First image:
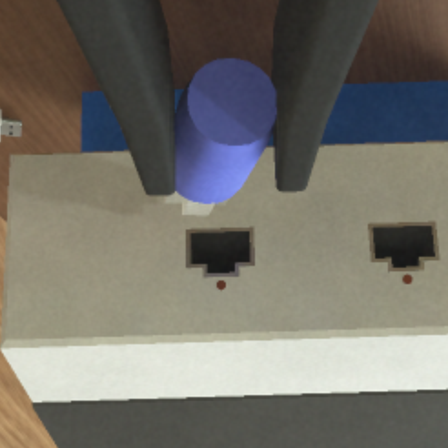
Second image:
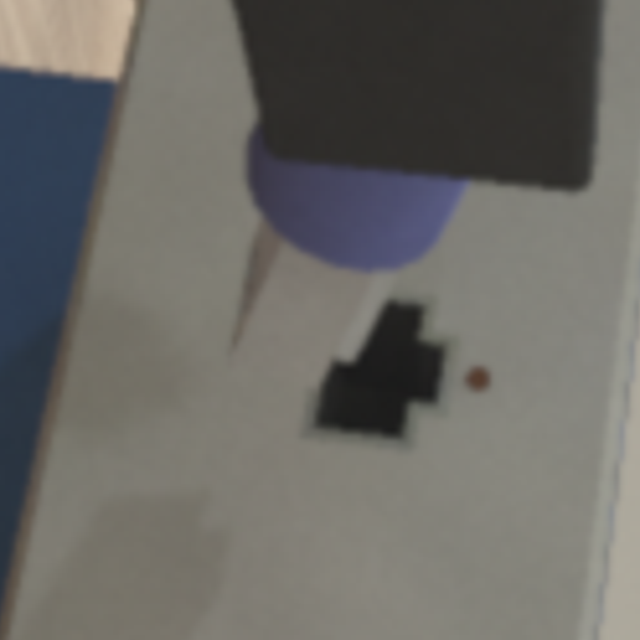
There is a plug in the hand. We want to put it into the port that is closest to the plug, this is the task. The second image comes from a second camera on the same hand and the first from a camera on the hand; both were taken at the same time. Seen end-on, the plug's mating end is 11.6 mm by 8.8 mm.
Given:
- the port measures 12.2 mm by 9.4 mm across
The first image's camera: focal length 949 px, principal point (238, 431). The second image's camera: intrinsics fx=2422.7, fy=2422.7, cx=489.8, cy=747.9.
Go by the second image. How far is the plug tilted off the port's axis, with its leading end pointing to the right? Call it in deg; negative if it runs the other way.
-19
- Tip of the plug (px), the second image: (283, 315)
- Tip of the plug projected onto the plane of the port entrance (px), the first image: (198, 224)
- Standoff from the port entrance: 13.8 mm
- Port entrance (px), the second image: (370, 366)
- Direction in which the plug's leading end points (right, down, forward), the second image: [-0.35, 0.43, 0.83]
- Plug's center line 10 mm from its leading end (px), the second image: (323, 231)
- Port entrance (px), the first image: (220, 247)

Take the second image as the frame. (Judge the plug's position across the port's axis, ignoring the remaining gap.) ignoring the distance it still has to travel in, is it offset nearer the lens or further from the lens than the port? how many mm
nearer the lens, 3.0 mm

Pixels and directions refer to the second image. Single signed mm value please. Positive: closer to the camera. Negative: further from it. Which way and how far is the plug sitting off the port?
3.0
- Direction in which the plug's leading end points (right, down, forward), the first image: [-0.16, 0.01, 0.99]

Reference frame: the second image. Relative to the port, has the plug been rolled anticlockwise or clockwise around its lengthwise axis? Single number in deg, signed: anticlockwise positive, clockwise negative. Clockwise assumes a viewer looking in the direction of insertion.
0

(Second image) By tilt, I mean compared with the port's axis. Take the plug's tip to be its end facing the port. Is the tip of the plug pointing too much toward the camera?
Yes

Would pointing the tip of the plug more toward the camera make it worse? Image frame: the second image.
Yes
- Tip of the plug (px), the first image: (195, 186)
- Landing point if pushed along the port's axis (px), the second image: (293, 405)
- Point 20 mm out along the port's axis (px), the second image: (363, 227)
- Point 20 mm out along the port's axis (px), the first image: (217, 192)
